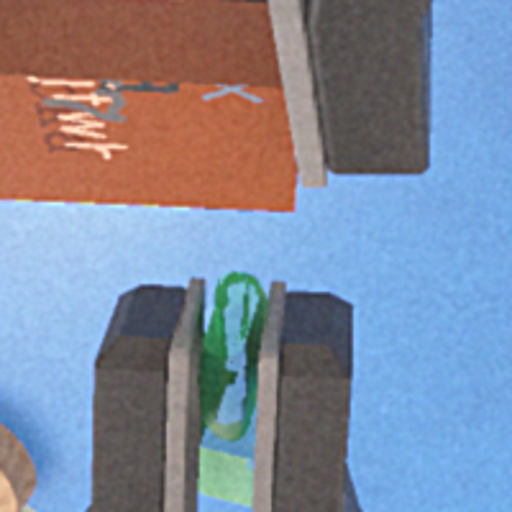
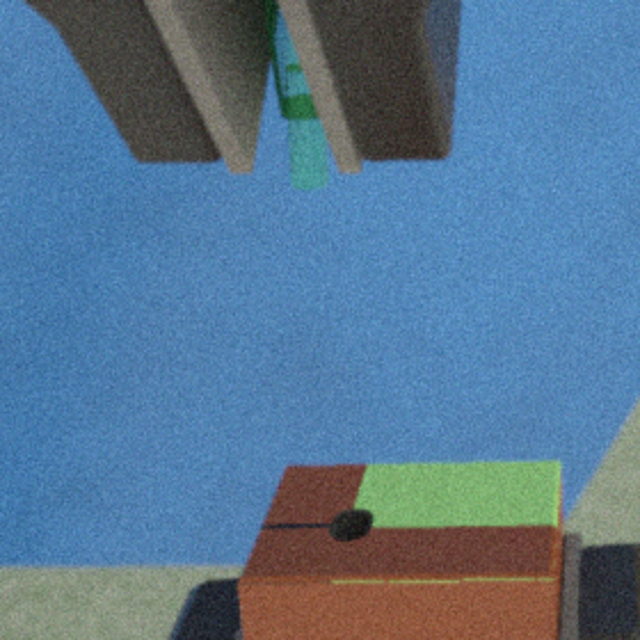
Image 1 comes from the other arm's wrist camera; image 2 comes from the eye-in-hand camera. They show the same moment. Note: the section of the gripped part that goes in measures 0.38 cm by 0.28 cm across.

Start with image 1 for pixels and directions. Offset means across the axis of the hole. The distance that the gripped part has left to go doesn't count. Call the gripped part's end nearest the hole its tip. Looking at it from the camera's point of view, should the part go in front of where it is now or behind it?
front

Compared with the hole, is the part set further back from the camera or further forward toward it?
Further back

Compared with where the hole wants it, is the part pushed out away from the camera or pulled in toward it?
Pushed out

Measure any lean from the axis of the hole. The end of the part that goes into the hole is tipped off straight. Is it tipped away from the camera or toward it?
toward

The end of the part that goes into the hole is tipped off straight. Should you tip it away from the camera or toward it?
away

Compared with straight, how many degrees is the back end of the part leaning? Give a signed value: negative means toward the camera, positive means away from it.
+4.2°

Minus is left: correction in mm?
-1.4 mm
